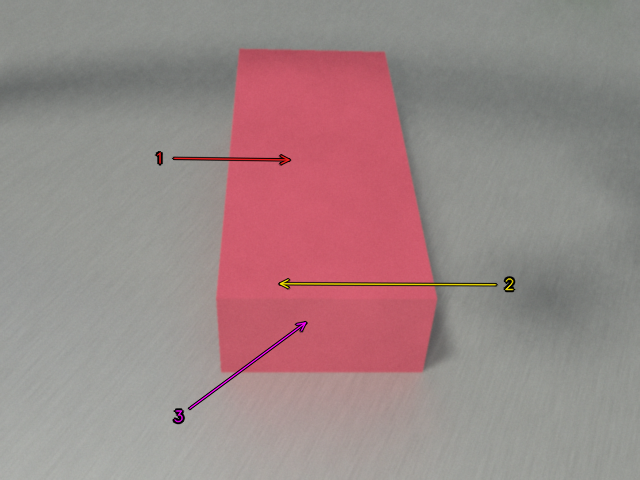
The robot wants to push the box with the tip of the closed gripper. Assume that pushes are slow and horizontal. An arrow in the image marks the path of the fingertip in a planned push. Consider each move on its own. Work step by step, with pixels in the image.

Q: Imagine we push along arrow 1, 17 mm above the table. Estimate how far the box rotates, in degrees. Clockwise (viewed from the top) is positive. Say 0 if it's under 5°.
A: Center of mass: [316, 185]
Path: [173, 158] to [288, 159]
Looking along the push, its line passes 33 mm left of the center of mass.
Pushing on the left turns it clockwise.
Answer: 21

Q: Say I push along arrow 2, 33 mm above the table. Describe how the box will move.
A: Center of mass: [316, 185]
Path: [495, 284] to [280, 283]
Looking along the push, its line passes 86 mm left of the center of mass.
Pushing on the left turns it clockwise.
Answer: It slides, and turns clockwise by about 30° (seen from above).
